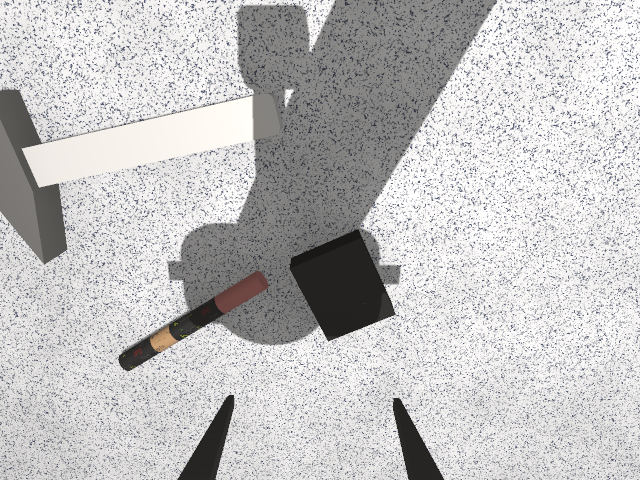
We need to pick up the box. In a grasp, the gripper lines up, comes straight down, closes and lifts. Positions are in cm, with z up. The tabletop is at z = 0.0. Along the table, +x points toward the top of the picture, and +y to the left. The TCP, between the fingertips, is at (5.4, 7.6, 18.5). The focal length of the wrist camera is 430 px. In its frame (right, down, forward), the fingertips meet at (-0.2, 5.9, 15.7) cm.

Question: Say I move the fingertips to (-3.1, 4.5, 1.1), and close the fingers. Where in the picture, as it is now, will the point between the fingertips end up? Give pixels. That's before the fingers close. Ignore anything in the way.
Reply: (355, 338)

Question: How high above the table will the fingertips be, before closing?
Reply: 1.1 cm

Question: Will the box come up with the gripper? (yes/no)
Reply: no
